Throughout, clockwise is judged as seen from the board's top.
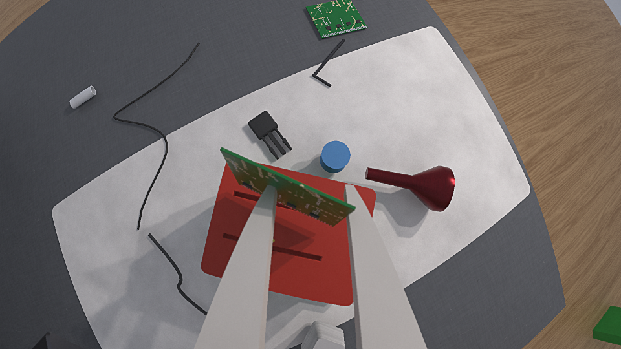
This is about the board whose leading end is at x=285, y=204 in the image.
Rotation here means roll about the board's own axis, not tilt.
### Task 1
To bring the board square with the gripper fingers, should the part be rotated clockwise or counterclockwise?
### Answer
counterclockwise

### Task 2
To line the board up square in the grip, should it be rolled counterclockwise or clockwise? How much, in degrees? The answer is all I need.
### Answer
counterclockwise, 23 degrees
